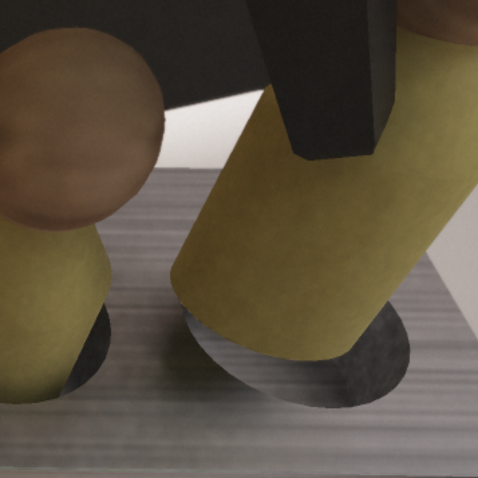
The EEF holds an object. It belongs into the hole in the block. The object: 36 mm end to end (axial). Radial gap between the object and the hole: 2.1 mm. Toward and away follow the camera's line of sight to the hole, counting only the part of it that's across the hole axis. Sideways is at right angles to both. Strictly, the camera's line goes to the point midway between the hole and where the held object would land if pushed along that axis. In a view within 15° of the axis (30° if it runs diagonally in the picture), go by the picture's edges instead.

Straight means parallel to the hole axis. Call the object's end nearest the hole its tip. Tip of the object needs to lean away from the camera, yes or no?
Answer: Yes
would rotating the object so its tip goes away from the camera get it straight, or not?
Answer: yes
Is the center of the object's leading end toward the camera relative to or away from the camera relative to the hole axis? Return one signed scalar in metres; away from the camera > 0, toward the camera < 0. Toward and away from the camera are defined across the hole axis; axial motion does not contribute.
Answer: -0.0049
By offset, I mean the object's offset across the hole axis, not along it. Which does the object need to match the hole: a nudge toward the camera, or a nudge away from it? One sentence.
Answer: It needs a nudge away from the camera.
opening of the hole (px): [292, 318]
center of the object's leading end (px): [257, 305]
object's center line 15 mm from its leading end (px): [360, 143]
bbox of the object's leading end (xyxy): [173, 256, 346, 360]
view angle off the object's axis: 61.6°
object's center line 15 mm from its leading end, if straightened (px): [357, 166]
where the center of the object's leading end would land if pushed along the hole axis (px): [238, 332]
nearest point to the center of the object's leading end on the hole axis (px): [314, 290]
